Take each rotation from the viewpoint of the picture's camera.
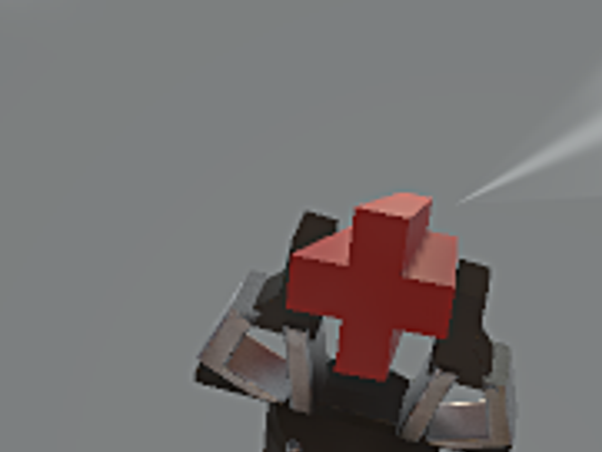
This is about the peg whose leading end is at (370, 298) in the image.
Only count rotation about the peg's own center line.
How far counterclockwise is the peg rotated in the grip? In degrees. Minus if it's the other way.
6
